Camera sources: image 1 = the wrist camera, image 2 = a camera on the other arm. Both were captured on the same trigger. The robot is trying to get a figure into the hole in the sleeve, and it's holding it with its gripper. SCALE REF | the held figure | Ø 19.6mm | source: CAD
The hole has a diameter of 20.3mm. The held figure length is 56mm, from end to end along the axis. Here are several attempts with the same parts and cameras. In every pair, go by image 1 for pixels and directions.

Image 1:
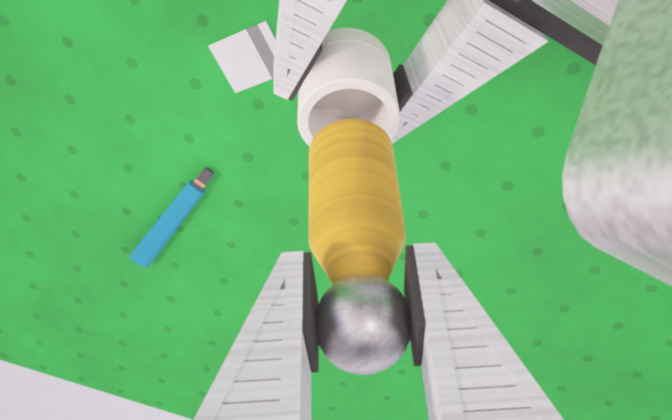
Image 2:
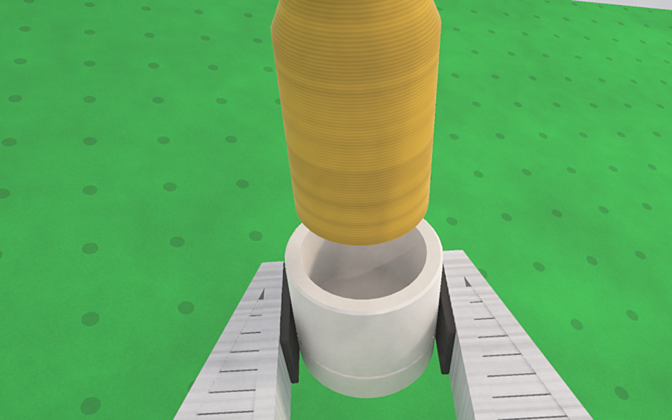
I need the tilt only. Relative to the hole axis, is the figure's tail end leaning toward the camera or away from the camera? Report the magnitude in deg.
0°
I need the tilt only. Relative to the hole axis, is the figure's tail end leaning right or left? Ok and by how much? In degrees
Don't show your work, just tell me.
0°
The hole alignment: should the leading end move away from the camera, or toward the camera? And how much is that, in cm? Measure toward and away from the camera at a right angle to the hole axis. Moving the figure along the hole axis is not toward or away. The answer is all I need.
0.0 cm
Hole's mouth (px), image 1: x=348, y=122

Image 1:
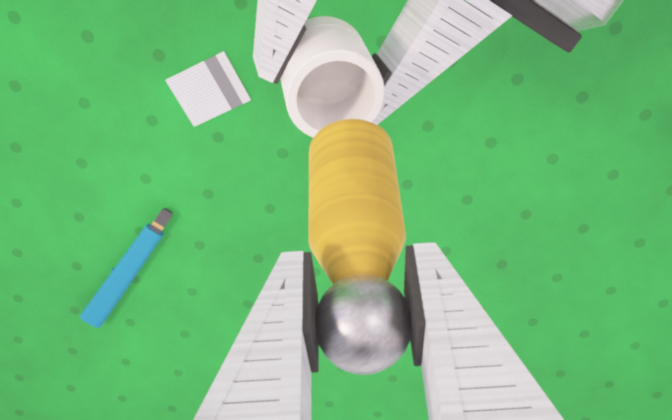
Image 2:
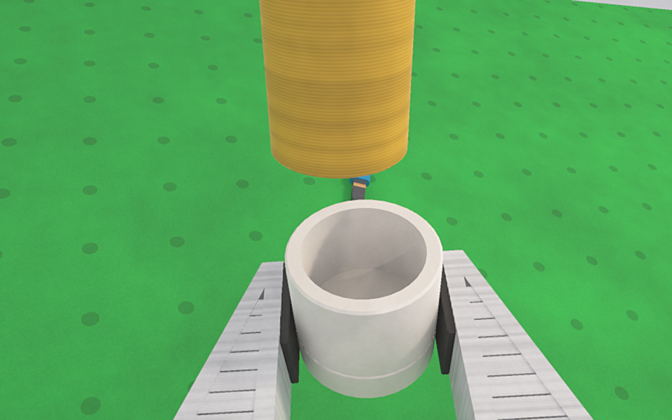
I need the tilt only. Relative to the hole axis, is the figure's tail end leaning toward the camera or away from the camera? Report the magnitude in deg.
Away, 6°
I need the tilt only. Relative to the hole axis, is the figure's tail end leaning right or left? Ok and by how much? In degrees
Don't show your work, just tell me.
Left, 10°
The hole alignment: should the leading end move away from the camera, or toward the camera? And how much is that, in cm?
Toward, 0.5 cm
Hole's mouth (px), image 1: x=336, y=98

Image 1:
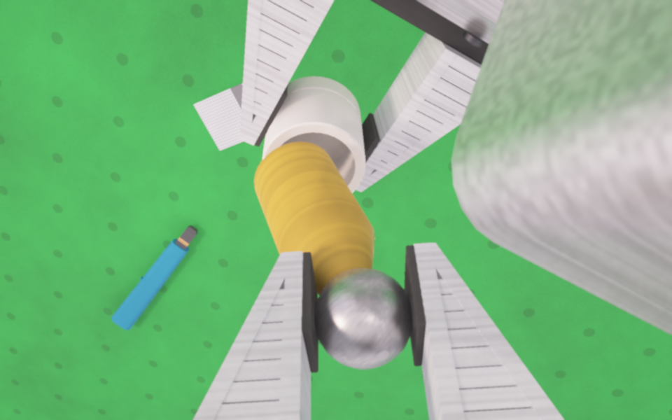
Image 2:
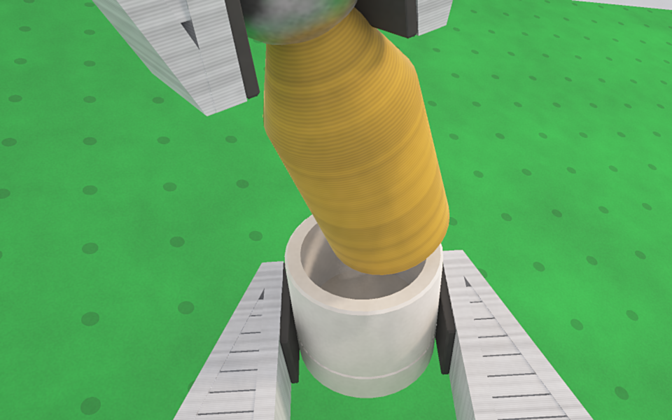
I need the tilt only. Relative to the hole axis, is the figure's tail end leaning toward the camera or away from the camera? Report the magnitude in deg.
Toward, 3°
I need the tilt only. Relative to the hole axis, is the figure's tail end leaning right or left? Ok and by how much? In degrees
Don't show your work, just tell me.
Right, 17°
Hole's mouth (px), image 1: x=314, y=167

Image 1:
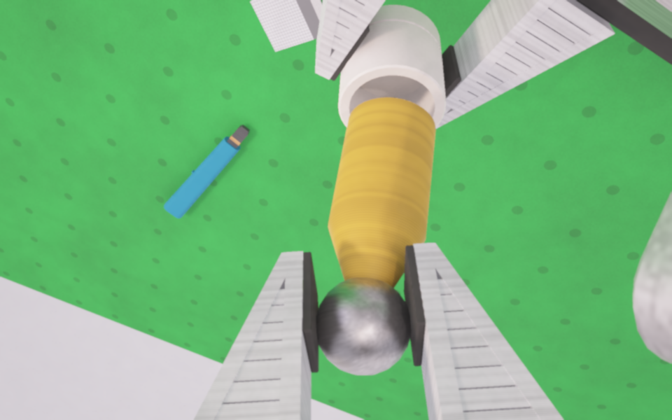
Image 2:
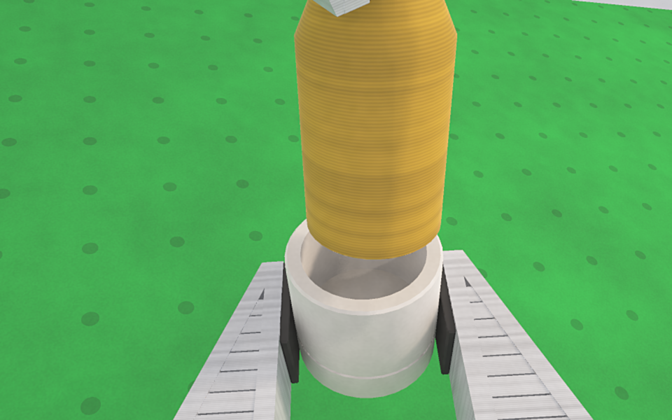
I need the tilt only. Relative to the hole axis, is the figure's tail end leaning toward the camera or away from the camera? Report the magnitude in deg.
Away, 7°
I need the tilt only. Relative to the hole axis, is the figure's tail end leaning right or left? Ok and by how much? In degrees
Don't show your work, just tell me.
Left, 7°
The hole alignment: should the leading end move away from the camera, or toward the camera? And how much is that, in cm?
Away, 0.3 cm
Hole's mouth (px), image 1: x=391, y=109

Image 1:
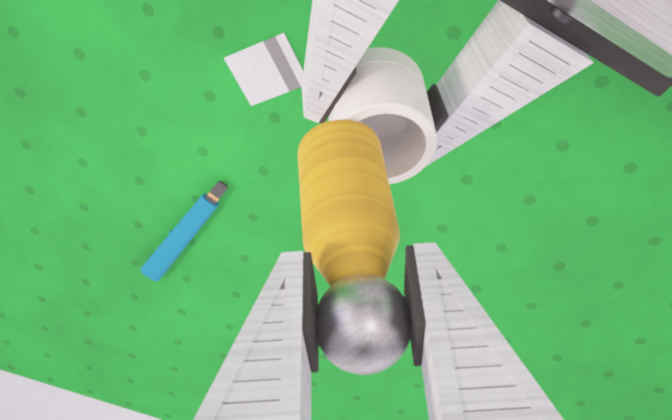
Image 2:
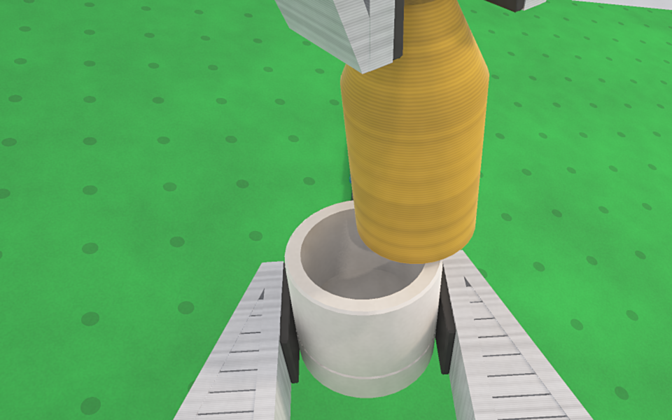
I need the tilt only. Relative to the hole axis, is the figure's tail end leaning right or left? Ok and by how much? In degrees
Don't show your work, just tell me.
Right, 3°
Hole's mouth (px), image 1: x=383, y=147

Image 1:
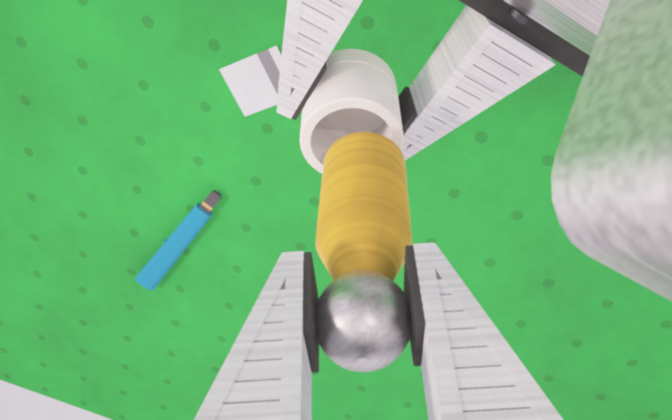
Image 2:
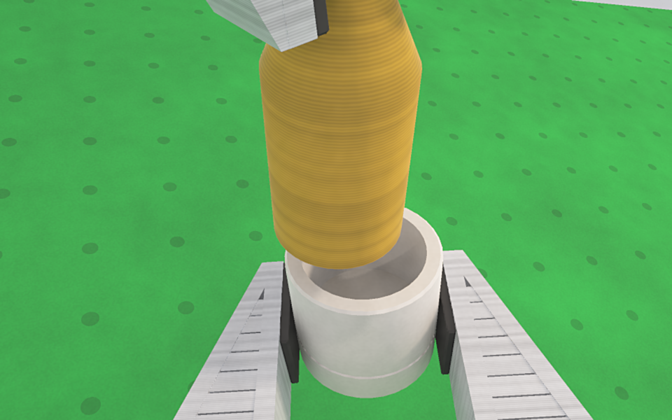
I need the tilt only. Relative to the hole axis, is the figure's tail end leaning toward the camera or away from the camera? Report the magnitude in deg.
Toward, 4°
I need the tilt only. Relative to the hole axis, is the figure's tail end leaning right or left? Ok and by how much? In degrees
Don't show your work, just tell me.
Left, 2°
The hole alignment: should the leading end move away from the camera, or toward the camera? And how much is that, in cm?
Toward, 0.3 cm
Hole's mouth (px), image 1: x=351, y=142
